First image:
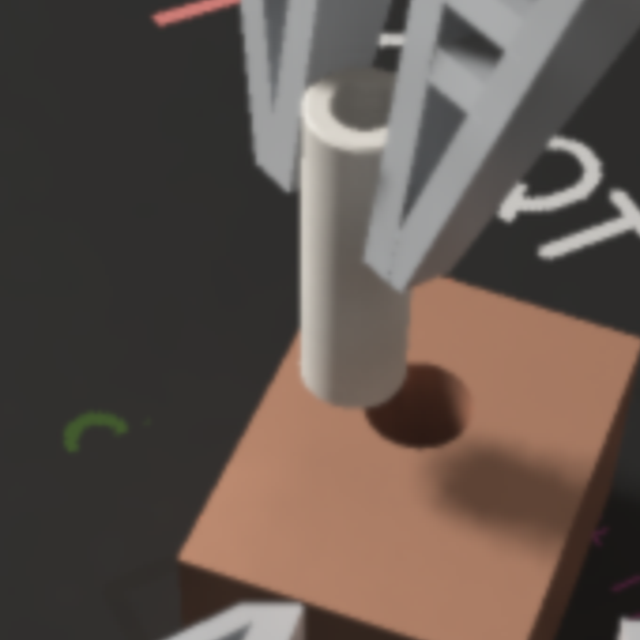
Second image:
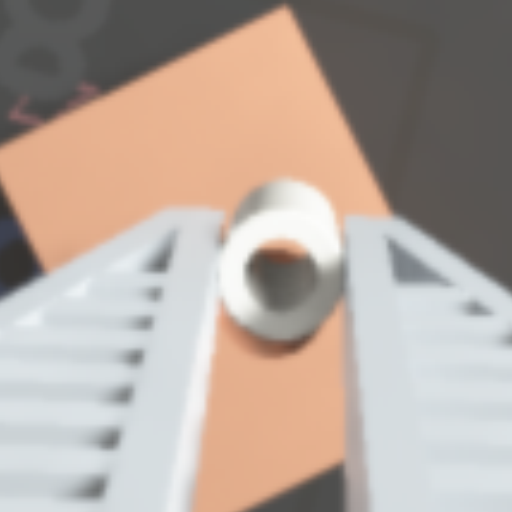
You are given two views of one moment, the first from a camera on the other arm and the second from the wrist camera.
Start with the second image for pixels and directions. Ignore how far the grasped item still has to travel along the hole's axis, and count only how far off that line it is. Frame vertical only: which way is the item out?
Toward the top
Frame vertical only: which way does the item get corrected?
Toward the bottom
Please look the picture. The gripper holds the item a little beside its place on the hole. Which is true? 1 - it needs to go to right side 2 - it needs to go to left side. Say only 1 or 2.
2
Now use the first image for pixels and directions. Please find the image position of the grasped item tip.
(353, 367)
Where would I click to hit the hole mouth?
(418, 405)
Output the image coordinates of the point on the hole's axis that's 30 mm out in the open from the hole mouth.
(440, 168)
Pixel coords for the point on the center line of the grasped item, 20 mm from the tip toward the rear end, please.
(360, 203)
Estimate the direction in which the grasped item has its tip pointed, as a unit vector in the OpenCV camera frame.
[-0.08, 0.61, 0.78]
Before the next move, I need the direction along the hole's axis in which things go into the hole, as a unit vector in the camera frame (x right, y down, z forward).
[-0.09, 0.62, 0.78]
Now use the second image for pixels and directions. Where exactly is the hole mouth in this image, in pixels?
(271, 303)
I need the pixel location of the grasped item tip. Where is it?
(283, 232)
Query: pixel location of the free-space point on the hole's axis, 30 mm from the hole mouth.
(266, 360)
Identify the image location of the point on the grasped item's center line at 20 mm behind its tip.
(281, 258)
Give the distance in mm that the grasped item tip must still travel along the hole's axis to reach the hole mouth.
10.2 mm
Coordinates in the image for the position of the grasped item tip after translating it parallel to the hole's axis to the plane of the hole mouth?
(284, 220)
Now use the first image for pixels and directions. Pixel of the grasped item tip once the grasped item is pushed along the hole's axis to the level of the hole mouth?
(349, 440)
